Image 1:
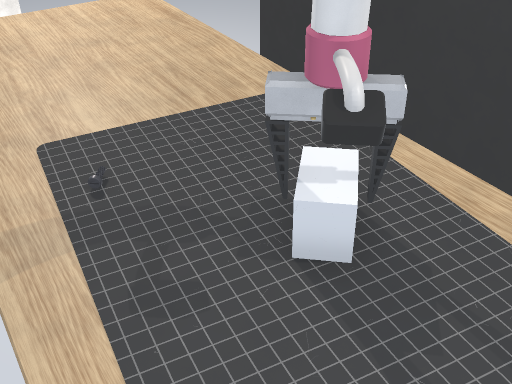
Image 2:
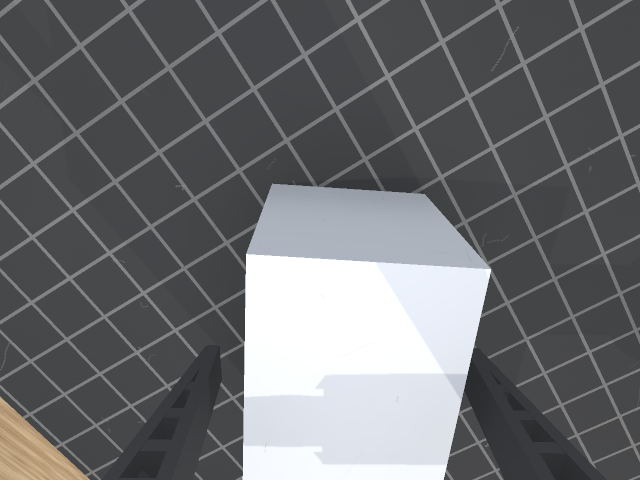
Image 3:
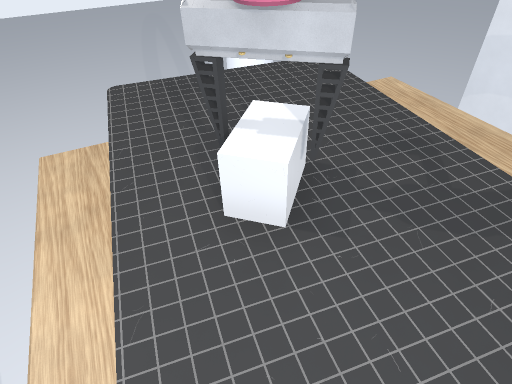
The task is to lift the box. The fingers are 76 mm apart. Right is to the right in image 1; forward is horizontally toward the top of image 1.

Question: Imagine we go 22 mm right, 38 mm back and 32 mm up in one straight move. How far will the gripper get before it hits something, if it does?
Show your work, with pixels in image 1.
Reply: Path of the gripper's tip: (327, 197) to (358, 191)
Height above the table: 40 mm to 72 mm
After 19 mm, a finger hits the box at (296, 184).
Answer: About 19 mm
